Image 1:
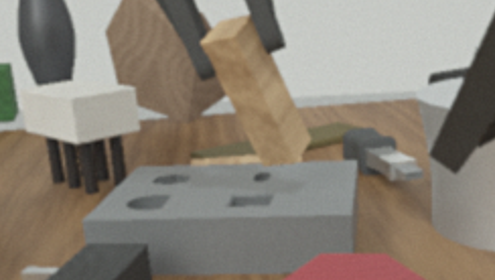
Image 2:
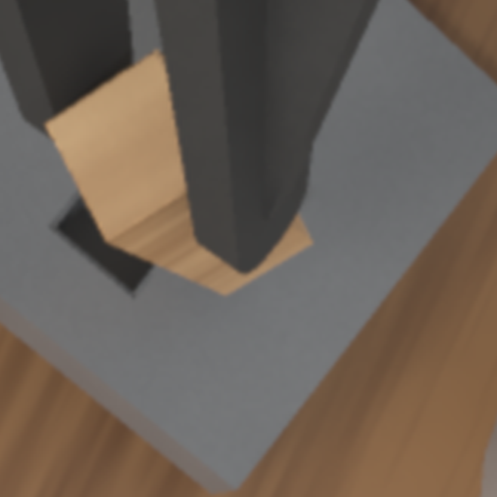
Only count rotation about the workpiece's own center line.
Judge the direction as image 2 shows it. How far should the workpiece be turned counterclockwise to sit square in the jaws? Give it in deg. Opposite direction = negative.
26
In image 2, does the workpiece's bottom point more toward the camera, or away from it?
away
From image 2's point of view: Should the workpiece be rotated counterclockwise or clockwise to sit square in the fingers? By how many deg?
26 deg counterclockwise
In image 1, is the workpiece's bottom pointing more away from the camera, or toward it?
away
